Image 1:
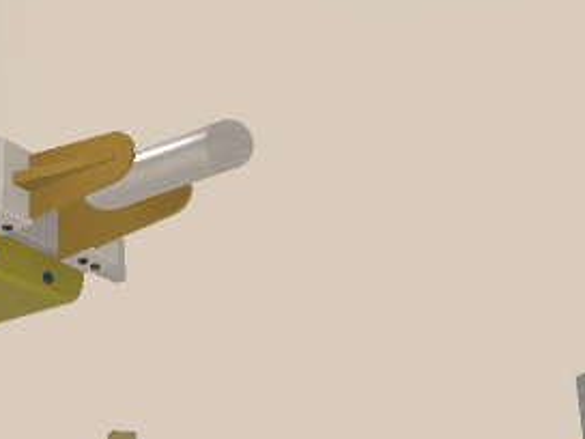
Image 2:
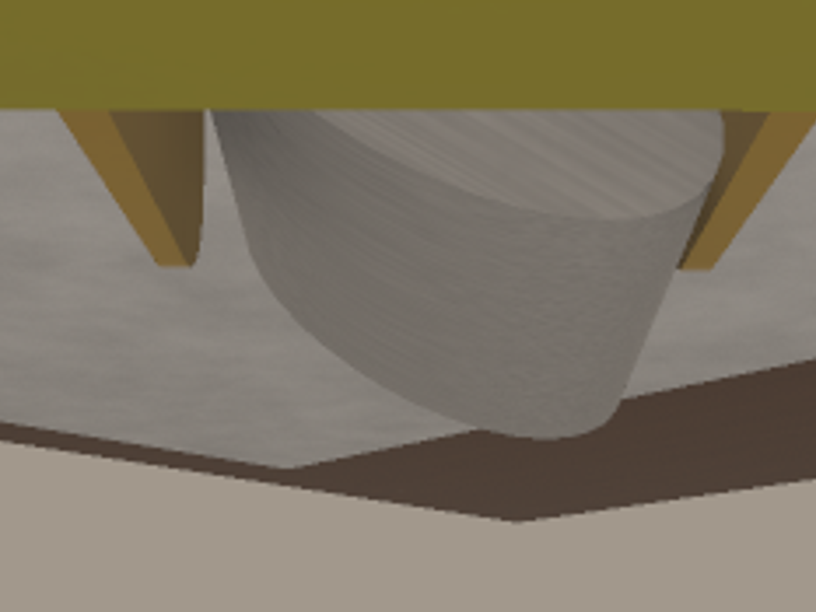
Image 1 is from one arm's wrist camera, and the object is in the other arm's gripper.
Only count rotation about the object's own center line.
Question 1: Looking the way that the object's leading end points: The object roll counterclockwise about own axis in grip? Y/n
No

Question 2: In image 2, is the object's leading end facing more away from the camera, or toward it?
Away

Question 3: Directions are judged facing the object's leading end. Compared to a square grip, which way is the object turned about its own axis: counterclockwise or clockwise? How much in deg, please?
29° counterclockwise
